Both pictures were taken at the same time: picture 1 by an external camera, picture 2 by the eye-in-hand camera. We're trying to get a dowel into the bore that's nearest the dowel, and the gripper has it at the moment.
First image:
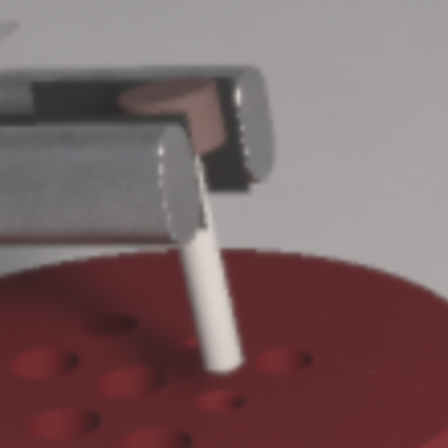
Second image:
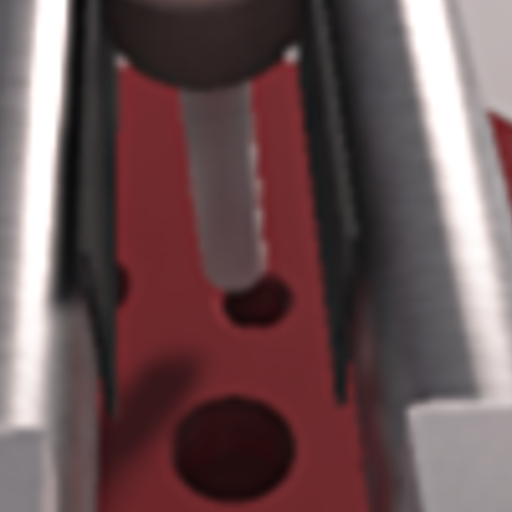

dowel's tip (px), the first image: (224, 367)
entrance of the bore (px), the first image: (220, 401)
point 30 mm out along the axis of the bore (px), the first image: (207, 236)
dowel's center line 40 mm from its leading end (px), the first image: (176, 141)
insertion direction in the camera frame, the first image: [0.04, 0.95, 0.32]
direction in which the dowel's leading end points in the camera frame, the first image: [0.18, 0.96, 0.22]
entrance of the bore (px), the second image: (254, 300)
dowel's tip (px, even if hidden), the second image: (233, 266)
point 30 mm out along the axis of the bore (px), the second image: (247, 89)
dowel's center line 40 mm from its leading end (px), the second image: (205, 8)
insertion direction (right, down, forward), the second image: [0.05, 0.79, 0.62]
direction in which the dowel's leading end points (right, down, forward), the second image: [0.08, 0.67, 0.74]
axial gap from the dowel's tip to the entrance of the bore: 5.3 mm
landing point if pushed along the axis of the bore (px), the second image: (235, 300)
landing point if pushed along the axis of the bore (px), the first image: (226, 396)

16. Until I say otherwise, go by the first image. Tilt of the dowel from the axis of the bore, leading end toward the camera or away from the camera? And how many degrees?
toward, 6°

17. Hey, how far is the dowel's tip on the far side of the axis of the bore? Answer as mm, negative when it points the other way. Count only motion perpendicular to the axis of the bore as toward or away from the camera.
1.8

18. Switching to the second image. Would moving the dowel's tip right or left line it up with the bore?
right
